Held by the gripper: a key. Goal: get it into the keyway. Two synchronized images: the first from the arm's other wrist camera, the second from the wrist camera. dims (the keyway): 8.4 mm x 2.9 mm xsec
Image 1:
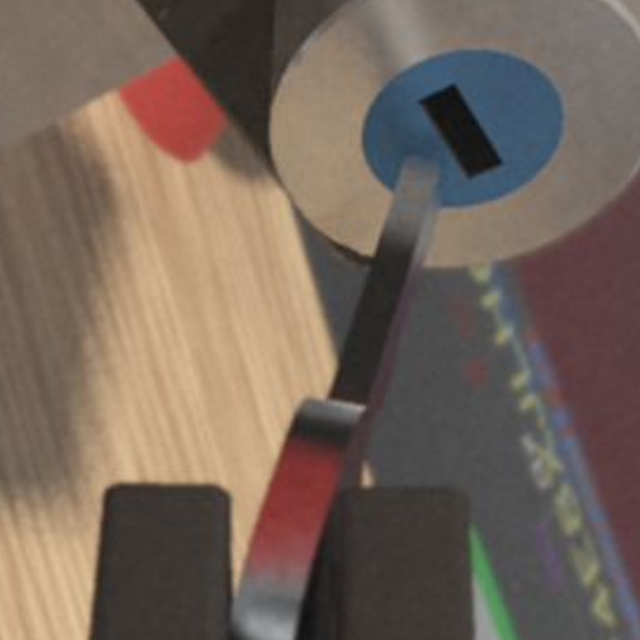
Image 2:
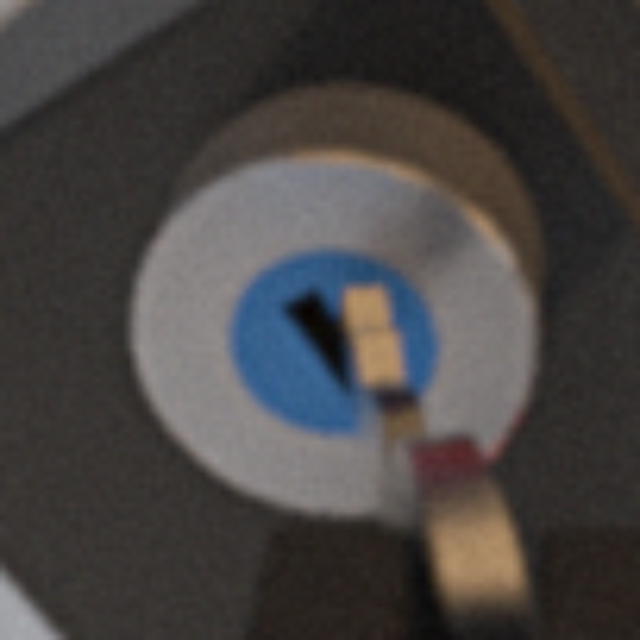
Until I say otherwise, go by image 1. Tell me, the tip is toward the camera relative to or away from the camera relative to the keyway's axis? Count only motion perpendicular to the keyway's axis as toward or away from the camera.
away
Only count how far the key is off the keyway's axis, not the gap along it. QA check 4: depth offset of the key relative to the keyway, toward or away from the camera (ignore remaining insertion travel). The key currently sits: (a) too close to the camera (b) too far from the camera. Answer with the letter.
b
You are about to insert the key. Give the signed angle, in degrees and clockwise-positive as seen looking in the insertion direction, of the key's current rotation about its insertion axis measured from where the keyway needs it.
+31°
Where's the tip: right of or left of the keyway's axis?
left
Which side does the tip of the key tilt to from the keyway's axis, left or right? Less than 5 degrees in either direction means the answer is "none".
right
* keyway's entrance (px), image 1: (461, 132)
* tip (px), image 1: (428, 172)
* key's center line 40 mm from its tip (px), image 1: (285, 621)
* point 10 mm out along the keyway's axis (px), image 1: (466, 233)
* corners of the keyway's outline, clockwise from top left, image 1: (416, 100), (454, 82), (504, 163), (467, 179)
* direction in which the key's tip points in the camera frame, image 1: [0.32, -0.83, 0.46]
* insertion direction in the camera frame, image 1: [0.09, -0.86, 0.51]
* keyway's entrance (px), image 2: (333, 344)
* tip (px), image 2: (360, 322)
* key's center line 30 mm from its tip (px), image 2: (437, 579)
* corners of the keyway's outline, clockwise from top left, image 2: (279, 306), (315, 286), (386, 382), (350, 401)
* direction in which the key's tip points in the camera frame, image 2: [-0.25, -0.46, 0.85]
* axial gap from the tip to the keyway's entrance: 1 mm
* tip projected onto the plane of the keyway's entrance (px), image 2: (362, 312)
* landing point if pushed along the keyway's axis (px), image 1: (428, 159)
